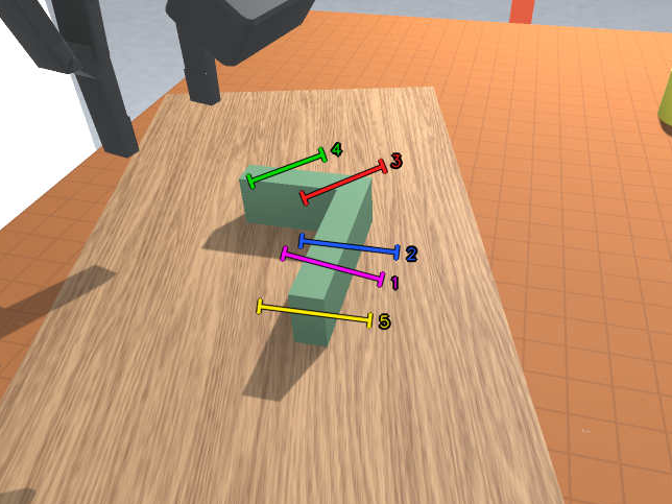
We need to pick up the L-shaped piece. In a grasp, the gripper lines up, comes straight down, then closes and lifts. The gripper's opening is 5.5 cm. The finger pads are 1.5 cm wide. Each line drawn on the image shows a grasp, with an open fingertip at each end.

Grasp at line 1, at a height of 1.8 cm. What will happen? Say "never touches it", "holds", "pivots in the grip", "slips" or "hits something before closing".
holds
